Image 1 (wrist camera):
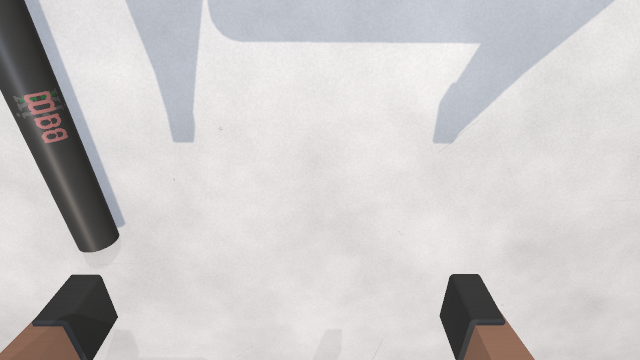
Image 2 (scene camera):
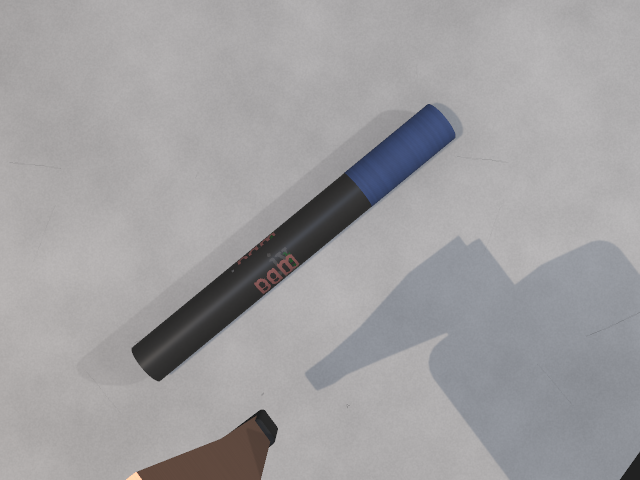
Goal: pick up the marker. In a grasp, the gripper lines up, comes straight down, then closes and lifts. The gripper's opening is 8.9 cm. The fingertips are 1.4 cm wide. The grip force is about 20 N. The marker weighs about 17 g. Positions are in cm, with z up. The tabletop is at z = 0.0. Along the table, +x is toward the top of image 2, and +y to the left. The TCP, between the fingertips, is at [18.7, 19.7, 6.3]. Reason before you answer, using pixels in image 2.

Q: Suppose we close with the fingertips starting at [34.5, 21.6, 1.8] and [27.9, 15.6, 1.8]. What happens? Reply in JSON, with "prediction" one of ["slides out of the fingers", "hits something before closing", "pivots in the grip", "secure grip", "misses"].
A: Open fingertips: [290, 71] and [460, 256]
Their height above the table: 1.8 cm
Way in: clear.
Between the pads: nothing. They close 0.2 cm short of it.
Answer: {"prediction": "misses"}
